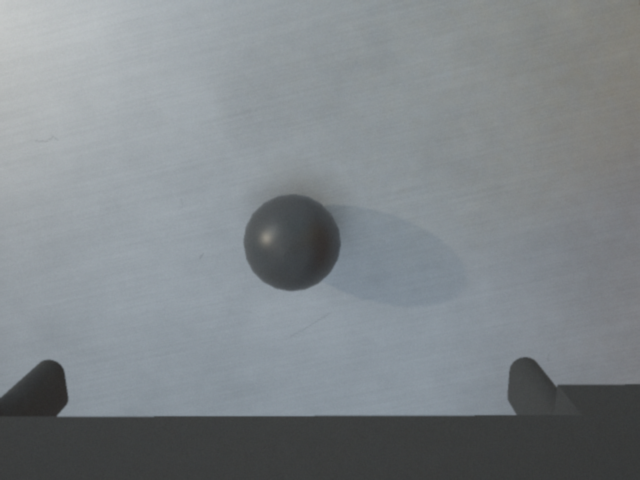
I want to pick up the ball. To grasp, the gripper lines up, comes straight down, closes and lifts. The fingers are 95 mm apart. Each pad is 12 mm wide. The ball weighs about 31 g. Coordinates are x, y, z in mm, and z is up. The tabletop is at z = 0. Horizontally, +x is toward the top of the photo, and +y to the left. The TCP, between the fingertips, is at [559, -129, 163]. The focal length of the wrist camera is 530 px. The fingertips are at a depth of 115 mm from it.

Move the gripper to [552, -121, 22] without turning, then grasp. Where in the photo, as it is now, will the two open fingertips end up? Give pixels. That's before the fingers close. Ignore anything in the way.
[194, 245] and [393, 244]

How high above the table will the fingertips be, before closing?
22 mm

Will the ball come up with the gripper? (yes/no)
yes

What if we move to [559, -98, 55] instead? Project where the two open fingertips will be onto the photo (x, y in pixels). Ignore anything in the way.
[119, 249] and [347, 247]

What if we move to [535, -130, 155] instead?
[101, 455] and [491, 454]
